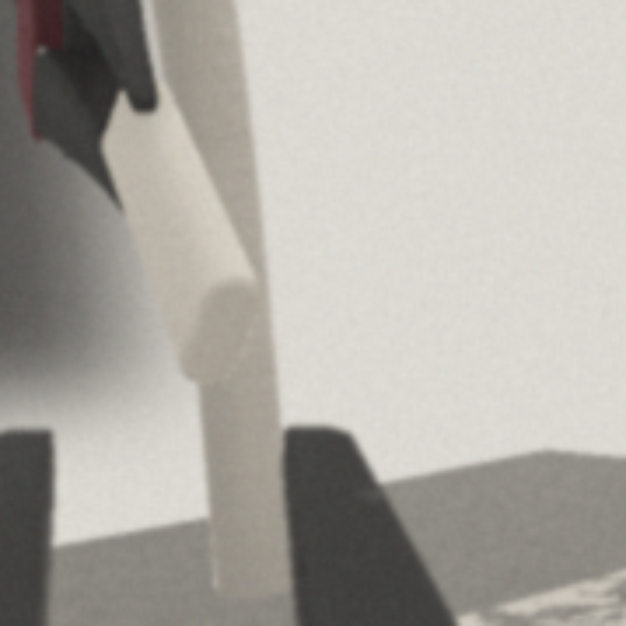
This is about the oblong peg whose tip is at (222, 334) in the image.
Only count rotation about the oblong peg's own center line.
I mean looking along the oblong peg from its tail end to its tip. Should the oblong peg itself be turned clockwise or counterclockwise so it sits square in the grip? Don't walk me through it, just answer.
Clockwise

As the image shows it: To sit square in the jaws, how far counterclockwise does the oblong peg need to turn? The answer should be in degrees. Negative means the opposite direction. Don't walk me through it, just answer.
18

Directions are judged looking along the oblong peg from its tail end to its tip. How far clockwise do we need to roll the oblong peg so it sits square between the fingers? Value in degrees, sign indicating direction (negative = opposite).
18

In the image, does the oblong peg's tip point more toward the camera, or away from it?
Toward
